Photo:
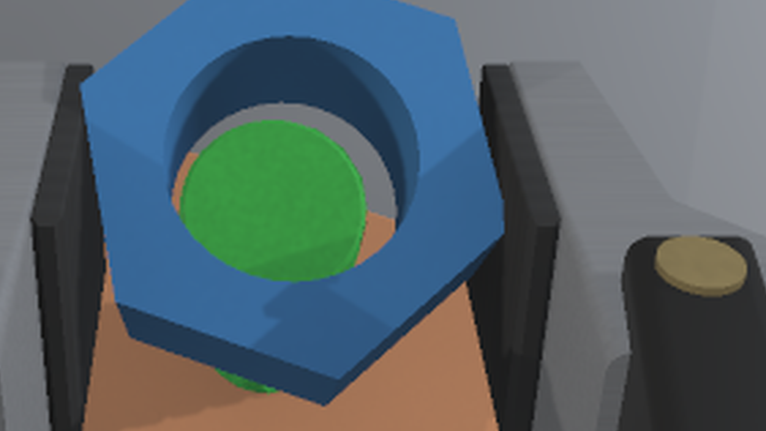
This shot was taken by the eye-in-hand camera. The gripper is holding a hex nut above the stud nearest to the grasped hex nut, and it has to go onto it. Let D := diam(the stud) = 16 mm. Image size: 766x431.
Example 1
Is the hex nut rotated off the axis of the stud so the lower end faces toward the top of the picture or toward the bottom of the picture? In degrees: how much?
0°

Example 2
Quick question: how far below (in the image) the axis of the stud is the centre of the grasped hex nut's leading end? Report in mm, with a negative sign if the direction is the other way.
2.8

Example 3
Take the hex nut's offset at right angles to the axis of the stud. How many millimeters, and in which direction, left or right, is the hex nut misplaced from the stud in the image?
0.6 mm, right

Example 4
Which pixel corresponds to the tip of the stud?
(272, 207)

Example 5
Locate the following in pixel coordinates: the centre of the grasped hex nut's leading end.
(283, 209)

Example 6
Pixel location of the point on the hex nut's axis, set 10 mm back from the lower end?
(289, 170)

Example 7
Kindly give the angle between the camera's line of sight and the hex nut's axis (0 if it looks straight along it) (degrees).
15°

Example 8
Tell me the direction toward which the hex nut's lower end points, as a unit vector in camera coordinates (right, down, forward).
[-0.01, 0.33, 0.94]

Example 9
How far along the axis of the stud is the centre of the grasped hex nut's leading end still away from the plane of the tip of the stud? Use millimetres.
Can't tell exactly from nearly end-on: roughly 3 to 16 mm. A side view would settle it.

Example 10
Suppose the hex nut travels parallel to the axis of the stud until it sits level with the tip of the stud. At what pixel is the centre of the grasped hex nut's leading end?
(280, 240)
